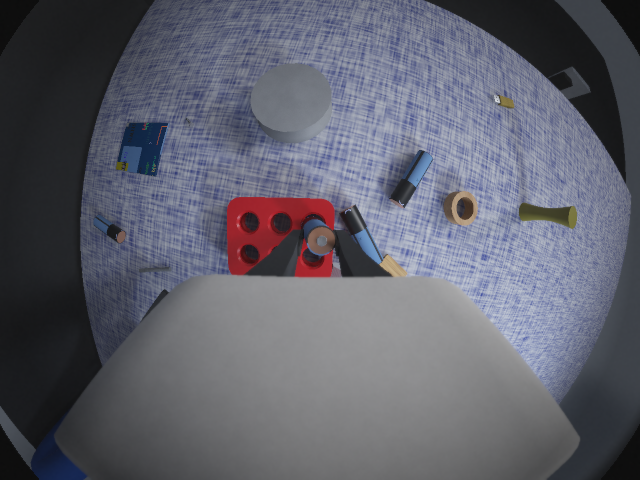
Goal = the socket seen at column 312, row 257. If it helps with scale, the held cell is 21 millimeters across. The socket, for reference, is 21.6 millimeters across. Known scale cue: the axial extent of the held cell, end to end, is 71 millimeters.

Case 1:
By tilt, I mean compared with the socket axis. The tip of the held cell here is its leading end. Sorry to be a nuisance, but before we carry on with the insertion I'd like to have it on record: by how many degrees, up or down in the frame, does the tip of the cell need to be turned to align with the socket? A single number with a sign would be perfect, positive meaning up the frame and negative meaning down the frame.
-2°
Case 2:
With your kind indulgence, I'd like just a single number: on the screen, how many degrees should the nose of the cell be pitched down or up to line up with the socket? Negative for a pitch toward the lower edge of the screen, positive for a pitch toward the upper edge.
-2°
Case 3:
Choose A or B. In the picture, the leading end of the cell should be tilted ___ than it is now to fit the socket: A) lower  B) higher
A
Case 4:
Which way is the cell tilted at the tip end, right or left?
Left
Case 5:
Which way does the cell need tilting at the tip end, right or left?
Right
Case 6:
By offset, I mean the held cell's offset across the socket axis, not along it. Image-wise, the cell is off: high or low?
High
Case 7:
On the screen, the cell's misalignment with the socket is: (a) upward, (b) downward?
(a) upward
